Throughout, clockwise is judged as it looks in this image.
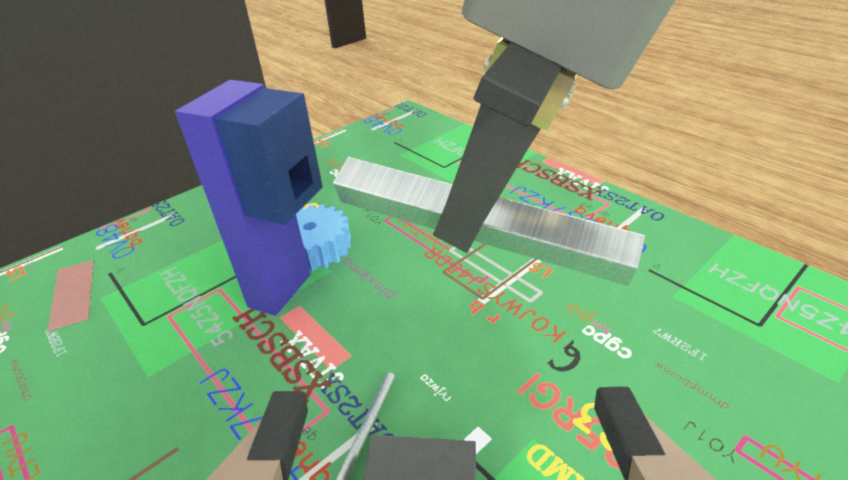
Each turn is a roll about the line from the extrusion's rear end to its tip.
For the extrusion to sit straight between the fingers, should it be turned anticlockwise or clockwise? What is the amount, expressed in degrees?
Clockwise, 20°
